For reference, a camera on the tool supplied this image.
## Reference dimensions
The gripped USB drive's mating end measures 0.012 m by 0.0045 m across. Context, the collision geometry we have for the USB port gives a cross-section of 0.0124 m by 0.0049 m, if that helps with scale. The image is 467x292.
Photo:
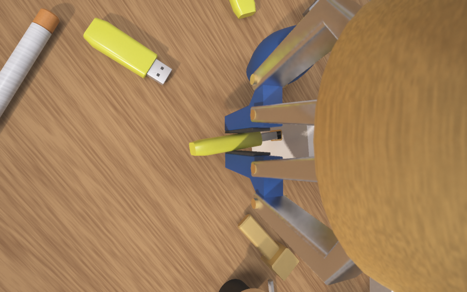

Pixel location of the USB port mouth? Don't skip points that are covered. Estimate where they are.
(275, 135)
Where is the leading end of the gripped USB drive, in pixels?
(272, 135)
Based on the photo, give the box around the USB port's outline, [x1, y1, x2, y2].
[270, 130, 281, 139]
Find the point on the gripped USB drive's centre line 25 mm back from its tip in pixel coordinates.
(236, 141)
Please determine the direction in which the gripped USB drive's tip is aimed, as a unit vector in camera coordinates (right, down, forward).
[0.91, -0.16, 0.37]
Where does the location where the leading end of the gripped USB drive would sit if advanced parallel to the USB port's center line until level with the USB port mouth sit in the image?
(275, 135)
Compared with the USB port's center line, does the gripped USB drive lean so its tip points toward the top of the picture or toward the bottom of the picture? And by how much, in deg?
5° up
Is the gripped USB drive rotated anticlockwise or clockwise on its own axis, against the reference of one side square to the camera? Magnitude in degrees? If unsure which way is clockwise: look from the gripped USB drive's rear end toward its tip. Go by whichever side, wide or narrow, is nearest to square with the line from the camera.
3° clockwise
